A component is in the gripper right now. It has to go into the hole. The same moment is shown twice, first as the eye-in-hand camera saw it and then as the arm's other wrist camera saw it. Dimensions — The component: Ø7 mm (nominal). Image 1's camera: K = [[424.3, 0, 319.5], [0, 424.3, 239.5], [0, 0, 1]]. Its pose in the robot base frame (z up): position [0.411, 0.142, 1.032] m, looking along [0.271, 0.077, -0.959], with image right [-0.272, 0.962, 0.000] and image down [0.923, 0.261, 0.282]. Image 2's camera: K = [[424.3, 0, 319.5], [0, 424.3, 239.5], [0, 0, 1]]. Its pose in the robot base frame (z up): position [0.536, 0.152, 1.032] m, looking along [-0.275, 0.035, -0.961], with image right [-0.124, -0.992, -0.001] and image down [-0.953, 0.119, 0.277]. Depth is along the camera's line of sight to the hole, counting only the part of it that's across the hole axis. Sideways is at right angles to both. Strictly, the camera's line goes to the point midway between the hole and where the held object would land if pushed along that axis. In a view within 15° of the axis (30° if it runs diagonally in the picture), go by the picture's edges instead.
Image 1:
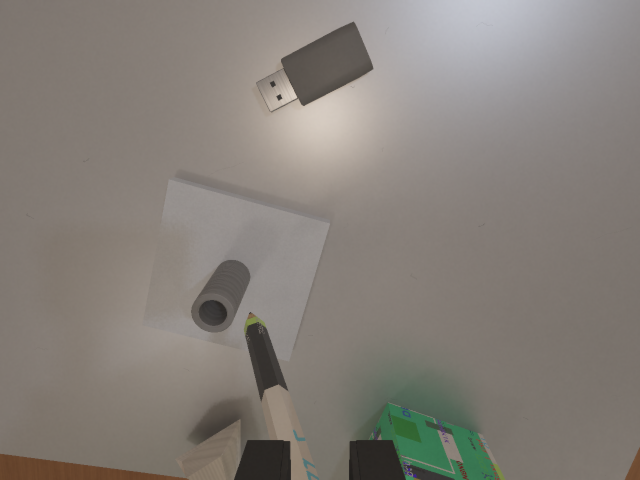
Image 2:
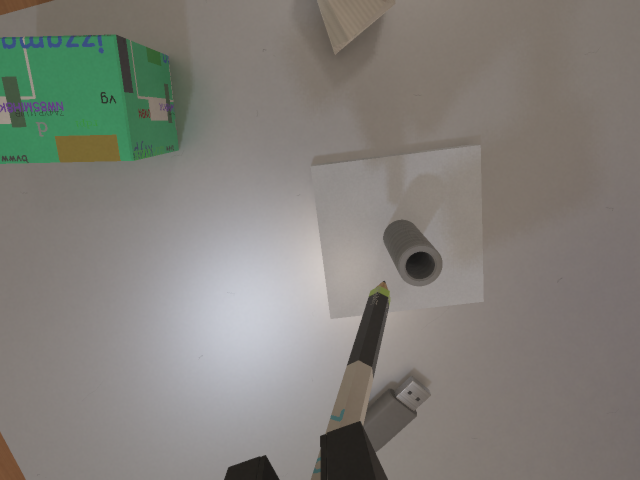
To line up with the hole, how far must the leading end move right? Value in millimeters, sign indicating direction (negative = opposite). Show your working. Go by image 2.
Leading end at (384, 281), hole at (420, 266)
Gap along the axis ≈ 0.2 mm
Pushed straight in, it lands at (384, 281)
Its miss has a component of 39.4 px left
Scale that way ≈ 3.0 px/mm
Offset = 39.4 / 3.0 = 13.1 mm
So: 13.1

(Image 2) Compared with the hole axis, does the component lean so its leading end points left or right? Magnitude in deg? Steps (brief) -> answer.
Leading end at (384, 281)
50 mm back along its center line: (358, 379)
If it were straight, that would be at (416, 364)
The difference has a component of 59.8 px left
At about 4.33 px/mm, that's 59.8 / 4.33 = 13.8 mm
Its rear end leans asin(13.8 / 50) = 16° that way, so its leading end points right
So: right, 16°
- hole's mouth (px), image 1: (212, 313)
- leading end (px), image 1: (250, 313)
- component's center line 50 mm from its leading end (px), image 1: (276, 403)
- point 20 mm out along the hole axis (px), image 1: (196, 343)
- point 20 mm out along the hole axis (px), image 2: (436, 289)
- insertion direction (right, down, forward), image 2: [0.00, -0.28, 0.96]
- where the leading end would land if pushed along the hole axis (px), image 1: (250, 312)

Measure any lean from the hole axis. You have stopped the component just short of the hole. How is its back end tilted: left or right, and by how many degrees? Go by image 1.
Right, 15°

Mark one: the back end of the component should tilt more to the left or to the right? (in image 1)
left
